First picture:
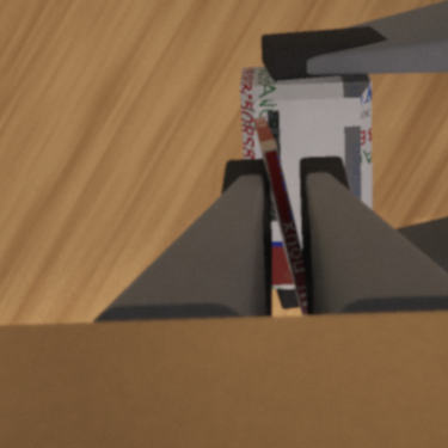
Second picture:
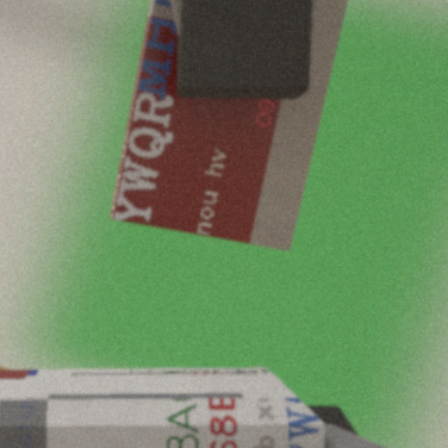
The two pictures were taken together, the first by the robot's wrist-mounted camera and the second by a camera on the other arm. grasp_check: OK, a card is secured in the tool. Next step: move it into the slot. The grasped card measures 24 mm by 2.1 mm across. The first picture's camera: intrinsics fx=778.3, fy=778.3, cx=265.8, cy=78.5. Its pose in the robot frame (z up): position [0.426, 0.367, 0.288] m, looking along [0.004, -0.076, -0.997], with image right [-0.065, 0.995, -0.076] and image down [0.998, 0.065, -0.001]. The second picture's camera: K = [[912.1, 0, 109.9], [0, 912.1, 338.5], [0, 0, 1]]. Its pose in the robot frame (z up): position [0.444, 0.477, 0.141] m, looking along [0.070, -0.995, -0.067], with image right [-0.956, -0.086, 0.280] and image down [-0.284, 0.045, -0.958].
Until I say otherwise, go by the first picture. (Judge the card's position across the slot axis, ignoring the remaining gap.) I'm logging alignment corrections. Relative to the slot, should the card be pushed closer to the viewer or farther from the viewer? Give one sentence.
It should be pushed farther from the viewer.

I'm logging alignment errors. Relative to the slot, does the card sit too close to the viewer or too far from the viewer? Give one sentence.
It sits too close to the viewer.

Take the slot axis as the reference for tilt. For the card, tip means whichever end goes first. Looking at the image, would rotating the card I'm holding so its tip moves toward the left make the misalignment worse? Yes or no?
Yes

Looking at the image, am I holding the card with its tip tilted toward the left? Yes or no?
Yes

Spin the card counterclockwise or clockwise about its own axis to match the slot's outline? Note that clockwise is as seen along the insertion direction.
clockwise

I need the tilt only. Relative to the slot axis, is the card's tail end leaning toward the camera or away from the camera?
toward

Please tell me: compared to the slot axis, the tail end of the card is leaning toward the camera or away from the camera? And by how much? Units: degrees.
toward, 11°

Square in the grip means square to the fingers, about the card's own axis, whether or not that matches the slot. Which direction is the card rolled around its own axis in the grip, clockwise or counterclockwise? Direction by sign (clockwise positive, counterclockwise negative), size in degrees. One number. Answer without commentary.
-11
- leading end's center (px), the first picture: (274, 182)
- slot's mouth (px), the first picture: (275, 167)
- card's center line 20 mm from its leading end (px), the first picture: (283, 210)
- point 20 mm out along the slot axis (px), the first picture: (275, 211)
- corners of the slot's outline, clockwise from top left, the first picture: (266, 110), (279, 110), (283, 221), (271, 221)
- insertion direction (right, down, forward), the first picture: [0.01, -0.28, 0.96]
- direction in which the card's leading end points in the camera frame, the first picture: [-0.06, -0.09, 0.99]
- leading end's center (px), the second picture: (200, 235)
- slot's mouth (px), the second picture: (163, 373)
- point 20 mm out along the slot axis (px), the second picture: (163, 219)
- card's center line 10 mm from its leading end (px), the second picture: (217, 157)
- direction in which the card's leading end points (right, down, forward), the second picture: [-0.19, 0.96, 0.20]
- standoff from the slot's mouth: 18.0 mm
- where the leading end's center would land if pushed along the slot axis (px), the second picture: (200, 372)
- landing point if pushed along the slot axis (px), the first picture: (273, 145)

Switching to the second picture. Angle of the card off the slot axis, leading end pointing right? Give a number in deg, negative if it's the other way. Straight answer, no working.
-12

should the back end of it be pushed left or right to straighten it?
left
